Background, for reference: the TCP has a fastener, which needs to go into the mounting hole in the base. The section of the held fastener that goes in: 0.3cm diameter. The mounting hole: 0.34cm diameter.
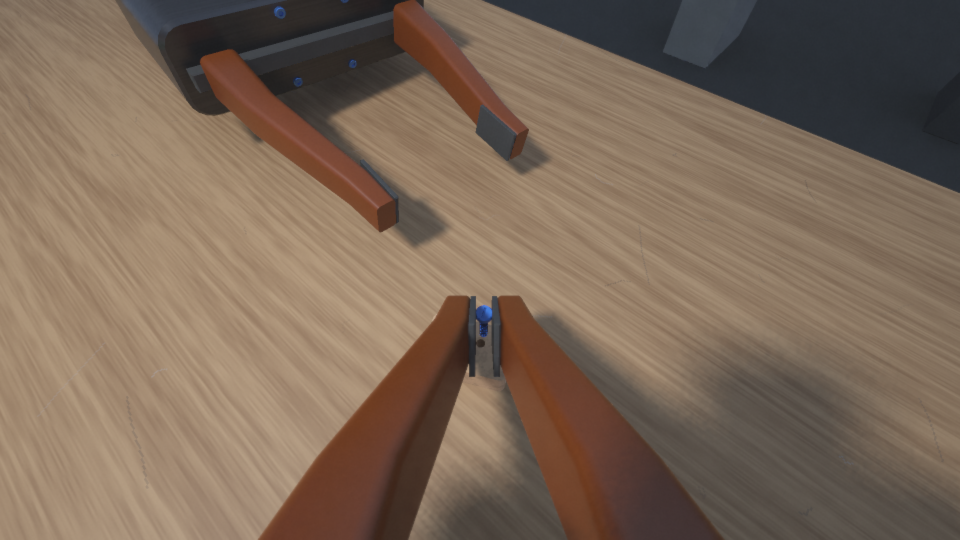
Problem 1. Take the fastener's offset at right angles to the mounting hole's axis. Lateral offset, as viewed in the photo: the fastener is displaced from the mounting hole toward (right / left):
Right
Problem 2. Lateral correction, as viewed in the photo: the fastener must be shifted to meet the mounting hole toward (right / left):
Left
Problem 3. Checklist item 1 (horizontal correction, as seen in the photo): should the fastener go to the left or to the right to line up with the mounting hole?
Left
